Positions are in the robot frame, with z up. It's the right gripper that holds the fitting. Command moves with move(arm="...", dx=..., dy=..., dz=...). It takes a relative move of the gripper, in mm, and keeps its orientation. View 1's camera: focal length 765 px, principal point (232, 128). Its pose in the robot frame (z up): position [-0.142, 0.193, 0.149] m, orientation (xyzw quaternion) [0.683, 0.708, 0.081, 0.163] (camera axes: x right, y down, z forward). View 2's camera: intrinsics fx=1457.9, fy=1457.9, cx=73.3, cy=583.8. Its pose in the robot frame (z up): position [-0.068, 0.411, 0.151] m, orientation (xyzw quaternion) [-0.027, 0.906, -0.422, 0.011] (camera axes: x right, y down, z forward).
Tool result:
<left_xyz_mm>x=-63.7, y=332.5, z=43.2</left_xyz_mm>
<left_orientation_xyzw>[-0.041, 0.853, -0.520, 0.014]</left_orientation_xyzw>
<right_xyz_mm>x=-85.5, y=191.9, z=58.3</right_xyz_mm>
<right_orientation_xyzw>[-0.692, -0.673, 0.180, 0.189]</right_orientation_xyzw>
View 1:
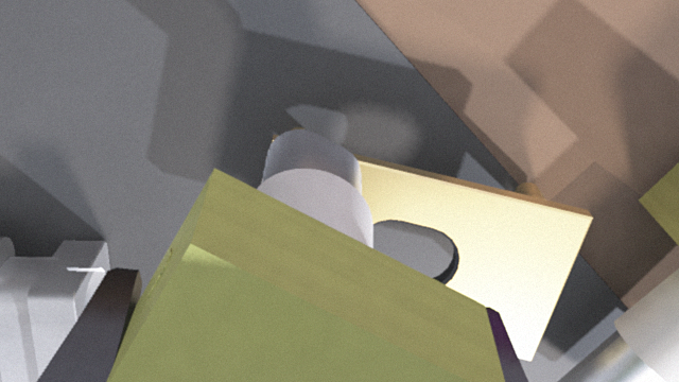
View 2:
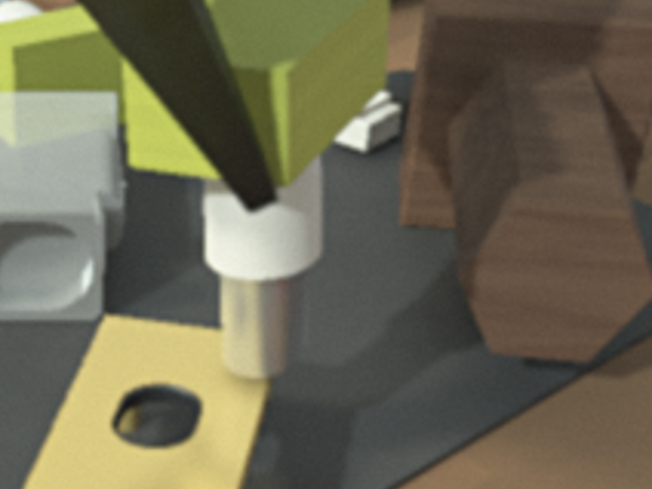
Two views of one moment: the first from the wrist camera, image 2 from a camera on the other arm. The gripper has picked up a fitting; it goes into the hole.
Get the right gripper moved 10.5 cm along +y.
move(arm="right", dx=0.0, dy=105.0, dz=0.0)

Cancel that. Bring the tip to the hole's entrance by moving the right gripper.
move(arm="right", dx=18.1, dy=18.2, dz=-1.4)
